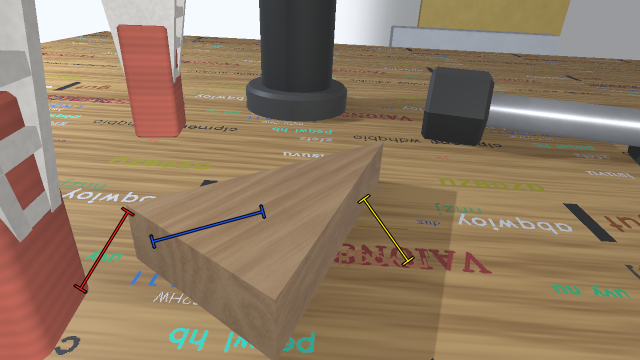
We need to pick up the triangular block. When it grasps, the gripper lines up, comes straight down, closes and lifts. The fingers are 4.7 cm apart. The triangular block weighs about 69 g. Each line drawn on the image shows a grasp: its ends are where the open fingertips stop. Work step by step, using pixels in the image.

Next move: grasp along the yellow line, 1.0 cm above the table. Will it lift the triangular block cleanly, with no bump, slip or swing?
Open fingertips: (363, 198) and (408, 261)
Way in: a finger hits the triangular block at (351, 165).
Answer: No
